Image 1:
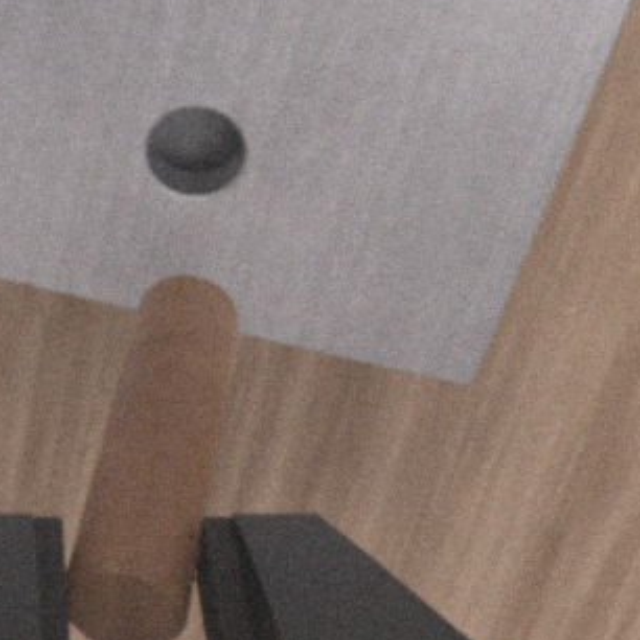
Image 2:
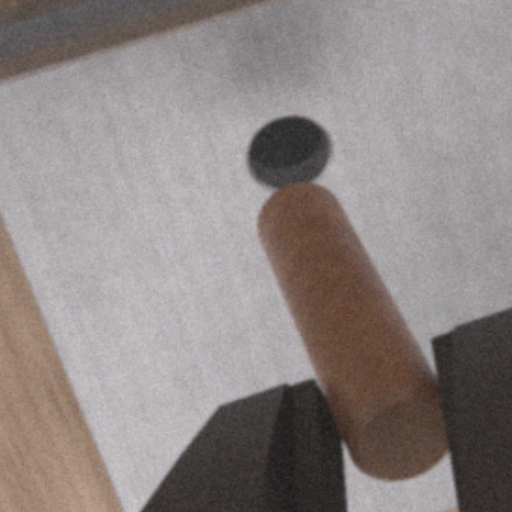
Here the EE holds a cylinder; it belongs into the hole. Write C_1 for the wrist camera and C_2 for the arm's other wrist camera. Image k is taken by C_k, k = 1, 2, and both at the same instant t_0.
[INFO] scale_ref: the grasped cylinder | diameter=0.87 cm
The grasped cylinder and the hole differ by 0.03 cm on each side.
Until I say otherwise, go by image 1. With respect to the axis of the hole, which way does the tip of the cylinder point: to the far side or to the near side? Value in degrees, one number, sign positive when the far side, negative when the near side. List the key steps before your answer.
Tip at (188,313)
30 mm back along its center line: (136,549)
If it were straight, that would be at (168,540)
The difference has a component of 13.6 px to the far side
At about 11.01 px/mm, that's 13.6 / 11.01 = 1.2 mm
Its tail end leans asin(1.2 / 30) = 2° that way, so its tip points to the near side
So: -2
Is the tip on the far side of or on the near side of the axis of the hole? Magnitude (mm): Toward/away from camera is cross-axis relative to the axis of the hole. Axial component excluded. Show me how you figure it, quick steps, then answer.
Image 1: tip at (188,313), hole at (195,154)
Image 2: tip at (298,219), hole at (290,155)
Let g be the gap along the axis, d the offset away from image 1's camera, and s the offset to the right in image 1
s ≈ 0.8 mm
In image 1 it looks 13.6 mm out along the axis: 0.44 g + 0.9 d - 0.01 s = 13.6
In image 2 it looks 6.2 mm out along the axis: 0.51 g - 0.86 d + 0.09 s = 6.2
Solving: g = 20.6 mm, d = 5.1 mm
So: far side, 5.1 mm
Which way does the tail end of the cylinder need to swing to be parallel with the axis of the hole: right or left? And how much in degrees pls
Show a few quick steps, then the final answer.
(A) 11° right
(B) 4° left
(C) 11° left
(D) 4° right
Tip at (188,313)
30 mm back along its center line: (136,549)
If it were straight, that would be at (168,540)
The difference has a component of 31.3 px left
At about 14.39 px/mm, that's 31.3 / 14.39 = 2.2 mm
Its tail end leans asin(2.2 / 30) = 4° that way, so its tip points right
So: D
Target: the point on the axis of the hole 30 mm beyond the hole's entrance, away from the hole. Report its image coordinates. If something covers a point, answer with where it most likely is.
(178,322)
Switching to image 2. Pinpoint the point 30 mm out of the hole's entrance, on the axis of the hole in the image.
(343,308)
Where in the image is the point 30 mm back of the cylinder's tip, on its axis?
(382,392)
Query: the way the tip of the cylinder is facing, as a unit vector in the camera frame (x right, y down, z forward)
[-0.19, -0.42, 0.89]
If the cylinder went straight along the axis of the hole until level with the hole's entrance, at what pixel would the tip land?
(266,122)
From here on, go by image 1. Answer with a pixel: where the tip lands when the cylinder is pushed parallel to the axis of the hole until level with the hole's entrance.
(198,201)
